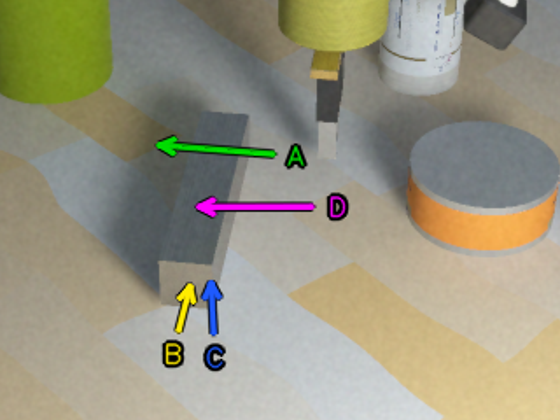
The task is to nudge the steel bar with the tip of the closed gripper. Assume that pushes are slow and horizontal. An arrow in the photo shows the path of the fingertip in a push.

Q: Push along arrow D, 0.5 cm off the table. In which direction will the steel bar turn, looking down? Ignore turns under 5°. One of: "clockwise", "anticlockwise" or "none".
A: anticlockwise
